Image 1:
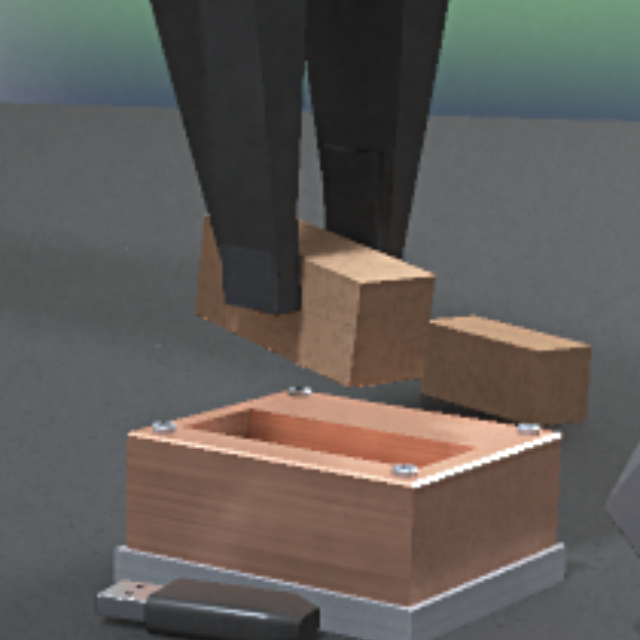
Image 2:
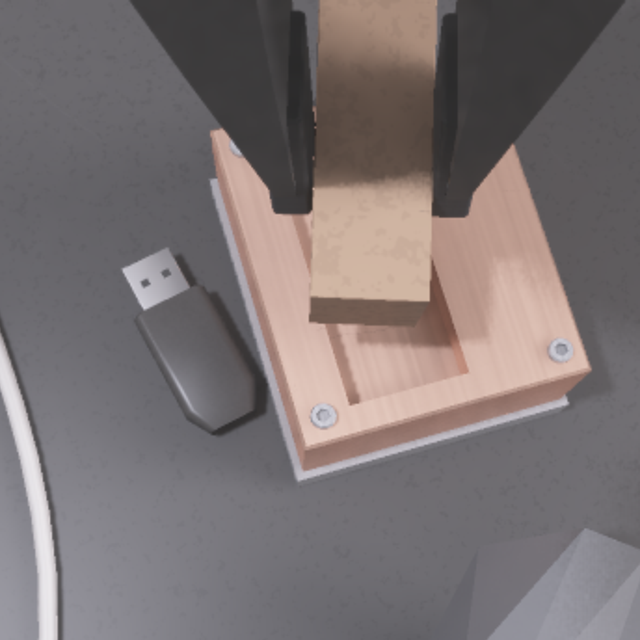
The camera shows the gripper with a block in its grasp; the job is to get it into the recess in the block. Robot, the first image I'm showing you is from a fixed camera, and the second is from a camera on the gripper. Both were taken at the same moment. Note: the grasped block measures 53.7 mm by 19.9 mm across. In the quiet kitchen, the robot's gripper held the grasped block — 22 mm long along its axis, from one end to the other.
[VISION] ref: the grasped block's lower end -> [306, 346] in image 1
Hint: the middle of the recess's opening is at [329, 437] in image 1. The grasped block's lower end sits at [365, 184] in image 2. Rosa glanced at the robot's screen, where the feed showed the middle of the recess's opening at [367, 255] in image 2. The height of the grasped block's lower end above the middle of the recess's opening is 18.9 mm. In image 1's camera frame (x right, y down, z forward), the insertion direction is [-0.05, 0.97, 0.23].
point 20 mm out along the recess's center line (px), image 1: [332, 345]
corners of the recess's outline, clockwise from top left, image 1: [180, 426], [250, 408], [480, 447], [416, 469]
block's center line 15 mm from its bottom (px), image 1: [313, 278]
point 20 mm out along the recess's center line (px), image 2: [375, 213]
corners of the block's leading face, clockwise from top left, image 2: [317, 43], [421, 49], [414, 327], [309, 323]
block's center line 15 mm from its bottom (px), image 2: [371, 155]
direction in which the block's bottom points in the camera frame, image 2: [-0.07, 0.05, 1.00]
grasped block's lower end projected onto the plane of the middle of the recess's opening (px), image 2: [359, 226]
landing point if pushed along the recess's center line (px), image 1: [304, 432]

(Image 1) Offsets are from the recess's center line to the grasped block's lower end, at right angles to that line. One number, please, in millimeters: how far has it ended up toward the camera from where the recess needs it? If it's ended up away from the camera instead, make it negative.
-4 mm

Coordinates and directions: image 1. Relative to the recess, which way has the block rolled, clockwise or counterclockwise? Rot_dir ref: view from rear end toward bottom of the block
clockwise

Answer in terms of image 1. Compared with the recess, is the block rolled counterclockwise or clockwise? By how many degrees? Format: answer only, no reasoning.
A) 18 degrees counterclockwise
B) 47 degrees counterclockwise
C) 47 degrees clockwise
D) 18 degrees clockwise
D

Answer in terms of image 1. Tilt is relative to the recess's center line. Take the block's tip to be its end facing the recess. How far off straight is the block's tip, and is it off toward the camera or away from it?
6°, away from the camera

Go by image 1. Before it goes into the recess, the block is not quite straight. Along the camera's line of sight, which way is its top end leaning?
Toward the camera

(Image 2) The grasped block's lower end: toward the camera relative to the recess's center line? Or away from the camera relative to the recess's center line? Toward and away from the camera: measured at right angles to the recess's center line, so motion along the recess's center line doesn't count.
away

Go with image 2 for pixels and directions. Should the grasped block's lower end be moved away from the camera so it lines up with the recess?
no
